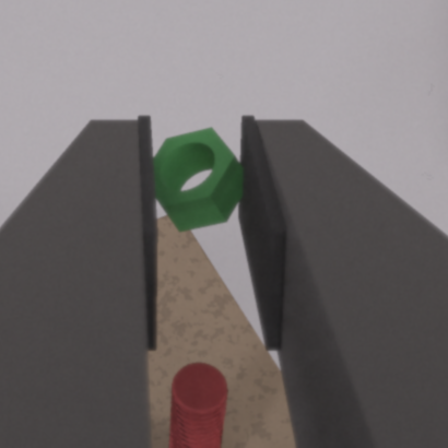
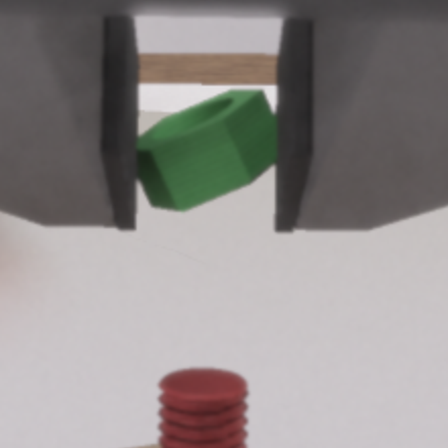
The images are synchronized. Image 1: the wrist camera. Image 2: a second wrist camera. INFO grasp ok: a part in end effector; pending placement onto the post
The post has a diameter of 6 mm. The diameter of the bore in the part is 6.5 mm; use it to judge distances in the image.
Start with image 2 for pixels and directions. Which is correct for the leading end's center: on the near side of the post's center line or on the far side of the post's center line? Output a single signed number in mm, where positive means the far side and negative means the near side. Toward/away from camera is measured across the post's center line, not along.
18.6

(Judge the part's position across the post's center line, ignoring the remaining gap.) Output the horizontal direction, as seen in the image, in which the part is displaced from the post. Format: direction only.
right

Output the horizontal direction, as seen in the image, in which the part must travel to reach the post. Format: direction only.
left
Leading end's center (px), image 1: (205, 193)
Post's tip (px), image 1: (200, 385)
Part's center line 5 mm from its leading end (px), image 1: (187, 166)
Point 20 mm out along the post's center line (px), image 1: (209, 272)
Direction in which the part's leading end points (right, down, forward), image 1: [0.43, 0.67, 0.61]
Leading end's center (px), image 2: (221, 181)
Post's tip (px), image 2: (203, 380)
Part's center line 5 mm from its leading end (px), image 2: (193, 119)
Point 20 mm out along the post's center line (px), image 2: (208, 77)
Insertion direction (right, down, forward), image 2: [-0.02, 0.97, 0.25]
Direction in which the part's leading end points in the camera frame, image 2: [0.41, 0.88, 0.23]
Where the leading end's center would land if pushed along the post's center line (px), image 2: (219, 297)
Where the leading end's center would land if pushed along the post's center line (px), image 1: (201, 241)
